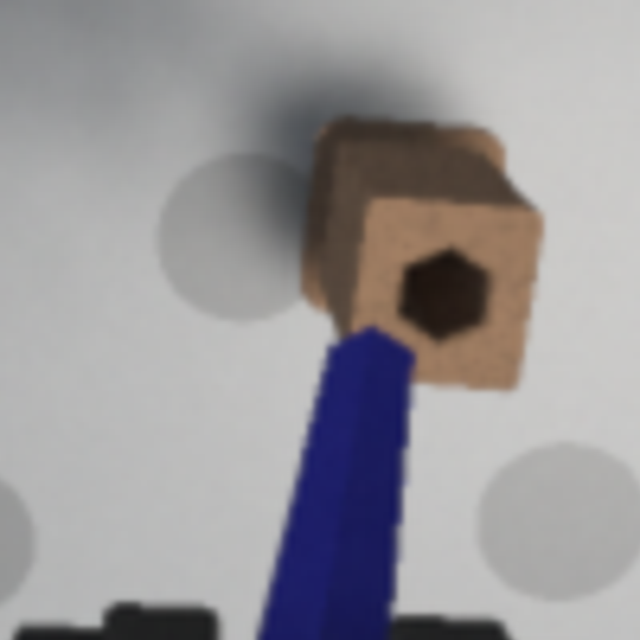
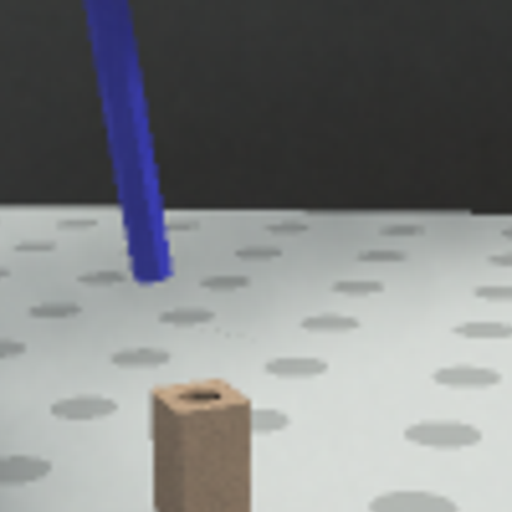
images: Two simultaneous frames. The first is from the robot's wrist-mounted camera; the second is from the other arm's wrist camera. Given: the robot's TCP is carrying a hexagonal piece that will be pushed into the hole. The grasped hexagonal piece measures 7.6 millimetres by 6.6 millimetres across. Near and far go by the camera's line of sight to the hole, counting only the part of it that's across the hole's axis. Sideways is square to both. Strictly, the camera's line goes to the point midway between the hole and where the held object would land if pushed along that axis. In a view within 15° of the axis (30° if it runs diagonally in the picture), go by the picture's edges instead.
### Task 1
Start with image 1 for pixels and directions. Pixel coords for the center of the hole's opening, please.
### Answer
x=444, y=295
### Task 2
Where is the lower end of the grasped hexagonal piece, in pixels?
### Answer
x=370, y=371
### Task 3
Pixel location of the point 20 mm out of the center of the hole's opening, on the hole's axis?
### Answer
x=479, y=355
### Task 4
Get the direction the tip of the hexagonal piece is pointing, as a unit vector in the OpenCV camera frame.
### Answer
[0.25, -0.28, 0.93]
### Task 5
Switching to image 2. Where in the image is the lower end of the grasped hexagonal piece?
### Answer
x=153, y=277
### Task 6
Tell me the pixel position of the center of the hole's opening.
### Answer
x=199, y=395
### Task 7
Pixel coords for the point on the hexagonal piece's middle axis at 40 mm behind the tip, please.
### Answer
x=116, y=62
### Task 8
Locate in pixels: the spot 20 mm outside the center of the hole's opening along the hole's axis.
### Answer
x=197, y=295
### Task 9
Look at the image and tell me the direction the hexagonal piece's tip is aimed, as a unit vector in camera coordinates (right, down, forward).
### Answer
[0.19, 0.90, 0.40]
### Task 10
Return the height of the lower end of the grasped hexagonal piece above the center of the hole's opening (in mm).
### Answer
25 mm
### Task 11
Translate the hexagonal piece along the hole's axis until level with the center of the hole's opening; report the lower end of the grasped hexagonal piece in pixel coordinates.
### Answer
x=157, y=402
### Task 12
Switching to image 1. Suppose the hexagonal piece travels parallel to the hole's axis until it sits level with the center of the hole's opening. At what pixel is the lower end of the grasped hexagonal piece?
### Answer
x=342, y=295
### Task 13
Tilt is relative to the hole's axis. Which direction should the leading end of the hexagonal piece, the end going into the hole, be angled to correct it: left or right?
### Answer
left
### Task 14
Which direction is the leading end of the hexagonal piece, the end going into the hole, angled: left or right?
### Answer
right
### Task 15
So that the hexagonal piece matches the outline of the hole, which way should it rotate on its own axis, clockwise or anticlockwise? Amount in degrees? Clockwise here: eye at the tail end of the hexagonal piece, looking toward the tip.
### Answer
Clockwise, 4°
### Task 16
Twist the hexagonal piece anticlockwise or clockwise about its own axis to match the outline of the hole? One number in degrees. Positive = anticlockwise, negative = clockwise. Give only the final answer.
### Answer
-4
